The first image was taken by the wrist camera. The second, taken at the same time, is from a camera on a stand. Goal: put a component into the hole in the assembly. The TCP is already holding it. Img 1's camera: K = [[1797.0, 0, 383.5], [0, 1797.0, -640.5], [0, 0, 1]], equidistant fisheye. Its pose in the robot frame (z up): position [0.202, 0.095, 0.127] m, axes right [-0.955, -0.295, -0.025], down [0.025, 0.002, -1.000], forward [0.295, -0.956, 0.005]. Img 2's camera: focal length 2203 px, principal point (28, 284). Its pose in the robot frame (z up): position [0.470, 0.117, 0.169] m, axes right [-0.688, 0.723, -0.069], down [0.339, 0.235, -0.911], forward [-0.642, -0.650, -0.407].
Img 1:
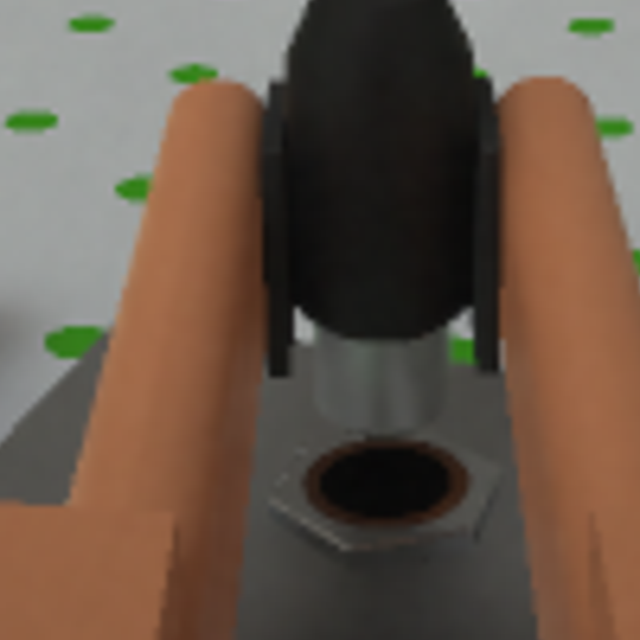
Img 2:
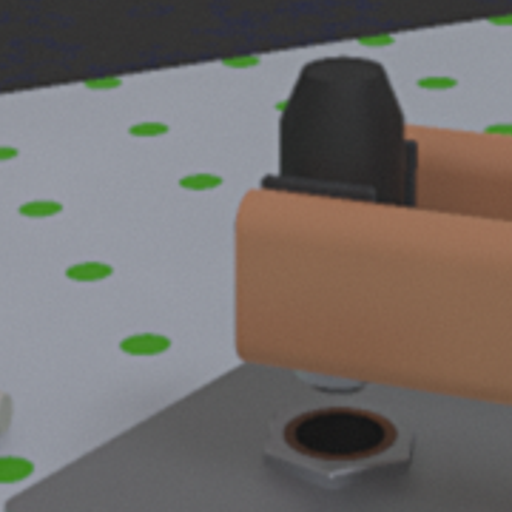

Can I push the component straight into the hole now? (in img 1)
Yes. It's lined up and straight, so slide it straight in.
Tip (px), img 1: (383, 413)
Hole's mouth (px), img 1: (386, 482)
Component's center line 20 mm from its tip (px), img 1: (381, 237)
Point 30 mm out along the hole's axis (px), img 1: (377, 219)
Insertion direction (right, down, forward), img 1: [0.02, 1.00, -0.01]
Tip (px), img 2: (338, 380)
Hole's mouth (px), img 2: (339, 433)
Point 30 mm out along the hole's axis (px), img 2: (337, 237)
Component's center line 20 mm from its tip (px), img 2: (340, 247)
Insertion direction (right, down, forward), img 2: [0.07, 0.91, 0.41]
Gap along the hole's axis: 8 mm
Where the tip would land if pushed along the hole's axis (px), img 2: (339, 433)
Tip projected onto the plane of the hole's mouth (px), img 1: (385, 481)
